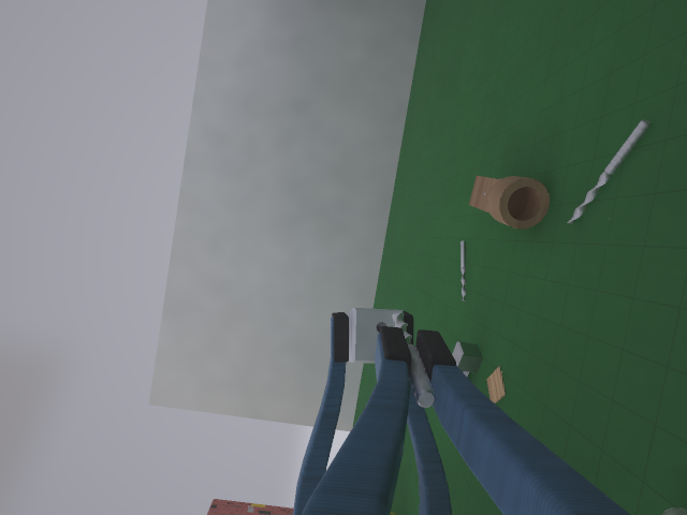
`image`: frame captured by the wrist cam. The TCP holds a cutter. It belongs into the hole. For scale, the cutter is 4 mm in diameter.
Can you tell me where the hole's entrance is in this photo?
[381, 327]
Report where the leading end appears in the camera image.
[397, 315]
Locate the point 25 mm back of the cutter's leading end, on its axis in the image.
[407, 344]
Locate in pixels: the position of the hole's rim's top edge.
[381, 321]
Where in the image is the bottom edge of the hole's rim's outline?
[382, 333]
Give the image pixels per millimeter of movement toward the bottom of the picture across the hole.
2.6
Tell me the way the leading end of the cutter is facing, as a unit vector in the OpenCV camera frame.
[0.03, -0.17, 0.98]
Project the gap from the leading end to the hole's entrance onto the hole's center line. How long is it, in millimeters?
Can't tell exactly from nearly end-on: about 18 to 35 mm. A side view would help.
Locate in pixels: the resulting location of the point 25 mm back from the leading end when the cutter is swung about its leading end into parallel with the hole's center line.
[420, 306]
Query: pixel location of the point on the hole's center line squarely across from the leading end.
[396, 323]
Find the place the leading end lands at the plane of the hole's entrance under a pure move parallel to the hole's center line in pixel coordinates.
[383, 320]
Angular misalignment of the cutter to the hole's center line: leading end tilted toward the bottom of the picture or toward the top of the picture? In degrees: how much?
23° up
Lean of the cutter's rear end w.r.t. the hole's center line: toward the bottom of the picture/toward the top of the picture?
Down
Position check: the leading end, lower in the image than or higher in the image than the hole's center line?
Higher
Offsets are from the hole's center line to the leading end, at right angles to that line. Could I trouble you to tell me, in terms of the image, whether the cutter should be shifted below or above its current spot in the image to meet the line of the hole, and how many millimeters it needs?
Below, 2.6 mm
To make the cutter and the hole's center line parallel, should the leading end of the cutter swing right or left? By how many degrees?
8° left
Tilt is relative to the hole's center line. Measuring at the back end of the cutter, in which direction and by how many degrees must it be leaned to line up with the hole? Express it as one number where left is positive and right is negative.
-8°
